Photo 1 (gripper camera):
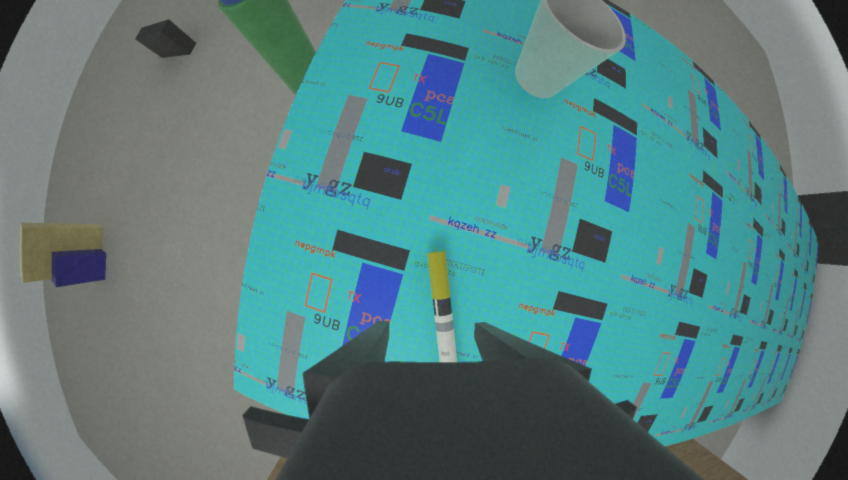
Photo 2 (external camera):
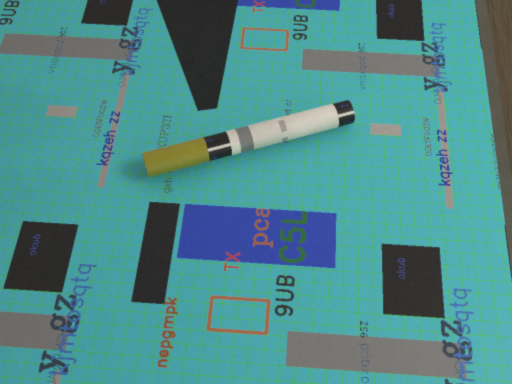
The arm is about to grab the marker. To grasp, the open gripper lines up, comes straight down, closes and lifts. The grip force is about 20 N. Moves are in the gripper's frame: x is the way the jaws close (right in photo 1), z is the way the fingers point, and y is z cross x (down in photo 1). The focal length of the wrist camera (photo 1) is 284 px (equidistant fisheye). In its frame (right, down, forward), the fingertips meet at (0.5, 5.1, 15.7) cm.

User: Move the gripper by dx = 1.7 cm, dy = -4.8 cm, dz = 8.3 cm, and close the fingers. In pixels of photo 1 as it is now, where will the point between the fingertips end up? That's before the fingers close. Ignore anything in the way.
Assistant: (448, 242)

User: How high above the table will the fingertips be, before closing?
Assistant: 1.3 cm

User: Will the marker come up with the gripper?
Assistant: No

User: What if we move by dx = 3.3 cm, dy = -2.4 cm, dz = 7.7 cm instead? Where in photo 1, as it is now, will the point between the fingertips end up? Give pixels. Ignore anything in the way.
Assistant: (467, 272)

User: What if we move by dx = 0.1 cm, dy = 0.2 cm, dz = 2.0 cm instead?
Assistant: (431, 322)

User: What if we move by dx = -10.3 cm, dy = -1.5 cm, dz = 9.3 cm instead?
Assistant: (315, 274)

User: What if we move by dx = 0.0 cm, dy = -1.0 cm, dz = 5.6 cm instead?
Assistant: (428, 292)

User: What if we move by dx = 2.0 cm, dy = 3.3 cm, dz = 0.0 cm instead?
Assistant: (462, 379)

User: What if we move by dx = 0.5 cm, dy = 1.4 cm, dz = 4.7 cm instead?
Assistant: (435, 327)

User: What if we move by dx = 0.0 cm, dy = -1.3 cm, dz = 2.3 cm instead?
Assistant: (431, 298)

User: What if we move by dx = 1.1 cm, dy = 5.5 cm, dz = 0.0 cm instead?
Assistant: (445, 407)
